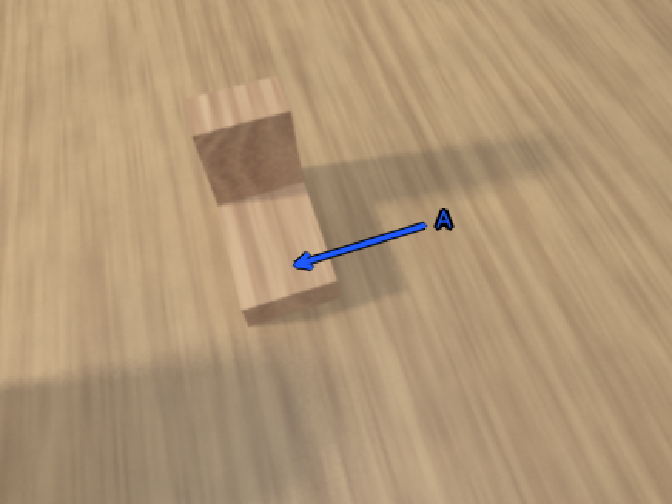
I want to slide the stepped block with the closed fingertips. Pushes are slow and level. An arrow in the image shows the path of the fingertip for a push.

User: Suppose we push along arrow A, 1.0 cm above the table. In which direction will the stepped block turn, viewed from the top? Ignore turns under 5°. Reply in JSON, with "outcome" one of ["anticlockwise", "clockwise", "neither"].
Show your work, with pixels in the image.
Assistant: The push goes from [423, 225] to [297, 264].
In the image, it goes mostly left.
The center of mass is at [260, 191]. Projected to the push's height, it's at [265, 209].
The push's line passes below the center of mass.
Pushing left, below the center of mass, turns it clockwise.
Answer: {"outcome": "clockwise"}
